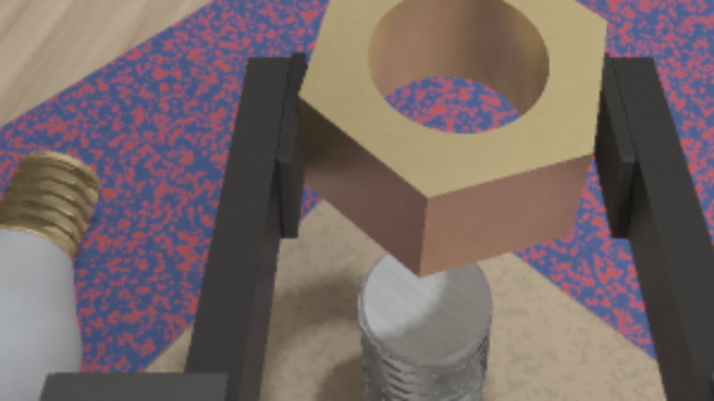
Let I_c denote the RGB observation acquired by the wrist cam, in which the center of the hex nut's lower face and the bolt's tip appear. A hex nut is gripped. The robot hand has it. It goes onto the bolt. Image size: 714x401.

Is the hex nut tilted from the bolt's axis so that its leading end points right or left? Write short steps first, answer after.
Leading end at (447, 143)
10 mm back along its center line: (453, 94)
If it were straight, that would be at (449, 95)
The difference has a component of 3.9 px right
At about 8.6 px/mm, that's 3.9 / 8.6 = 0.5 mm
Its back end leans asin(0.5 / 10) = 3° that way, so its leading end points left
Answer: left
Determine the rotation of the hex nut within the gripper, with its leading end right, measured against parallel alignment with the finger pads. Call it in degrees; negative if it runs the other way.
-3
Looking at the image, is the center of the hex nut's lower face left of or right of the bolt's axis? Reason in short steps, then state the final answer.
Leading end at (447, 143), bolt at (426, 299)
Gap along the axis ≈ 38.2 mm
Pushed straight on, it lands at (441, 292)
Its miss has a component of 14.8 px right
Scale that way ≈ 6.92 px/mm
Offset = 14.8 / 6.92 = 2.1 mm
Answer: right
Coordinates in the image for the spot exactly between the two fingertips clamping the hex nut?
(449, 89)
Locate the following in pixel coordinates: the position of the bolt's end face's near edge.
(423, 360)
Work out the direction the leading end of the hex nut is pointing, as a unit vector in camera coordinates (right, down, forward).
[-0.05, 0.71, 0.71]
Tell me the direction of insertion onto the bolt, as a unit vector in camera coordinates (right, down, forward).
[0.00, 0.70, 0.71]
